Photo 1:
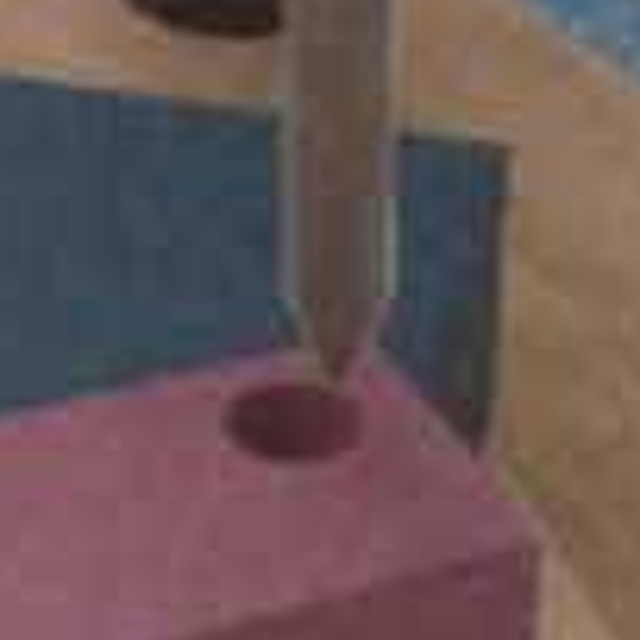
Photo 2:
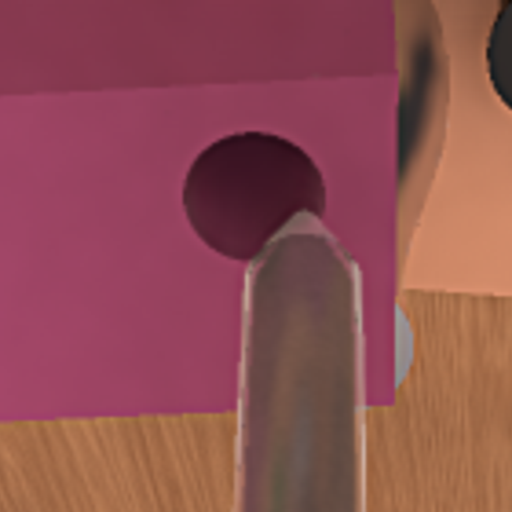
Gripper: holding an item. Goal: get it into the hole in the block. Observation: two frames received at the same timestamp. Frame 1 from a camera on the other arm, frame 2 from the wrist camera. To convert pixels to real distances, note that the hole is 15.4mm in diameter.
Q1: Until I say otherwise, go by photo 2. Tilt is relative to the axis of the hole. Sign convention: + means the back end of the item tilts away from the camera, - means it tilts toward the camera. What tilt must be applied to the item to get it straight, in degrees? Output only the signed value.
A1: +2
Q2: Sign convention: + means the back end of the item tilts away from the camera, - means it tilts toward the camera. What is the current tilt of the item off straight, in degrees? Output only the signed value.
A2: -2
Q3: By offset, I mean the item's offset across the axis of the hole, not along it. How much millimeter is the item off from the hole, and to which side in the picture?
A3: 5.3 mm to the right
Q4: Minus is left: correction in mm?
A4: -5.3 mm
